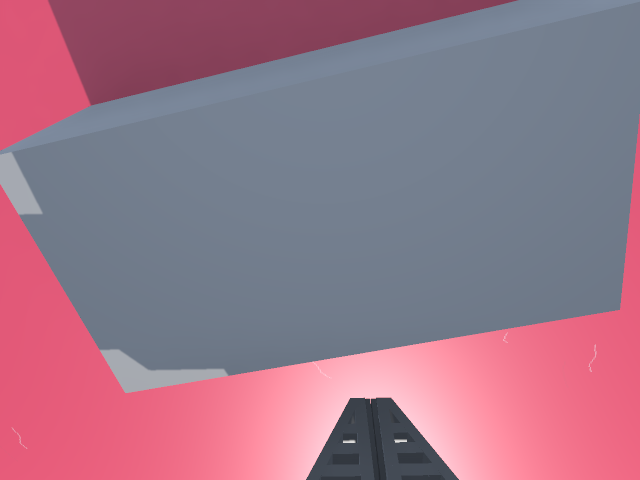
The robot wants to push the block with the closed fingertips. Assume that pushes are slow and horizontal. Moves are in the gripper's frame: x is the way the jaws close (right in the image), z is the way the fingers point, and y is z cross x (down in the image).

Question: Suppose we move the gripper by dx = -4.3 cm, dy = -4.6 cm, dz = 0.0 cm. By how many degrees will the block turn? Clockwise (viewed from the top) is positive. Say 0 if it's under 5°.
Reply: 23

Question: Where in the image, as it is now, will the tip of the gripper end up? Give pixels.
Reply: (184, 264)

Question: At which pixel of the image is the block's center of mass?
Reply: (328, 197)

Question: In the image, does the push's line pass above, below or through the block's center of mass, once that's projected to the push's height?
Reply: Below it

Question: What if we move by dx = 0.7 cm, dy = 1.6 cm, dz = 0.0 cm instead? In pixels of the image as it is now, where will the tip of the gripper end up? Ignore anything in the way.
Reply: (393, 443)
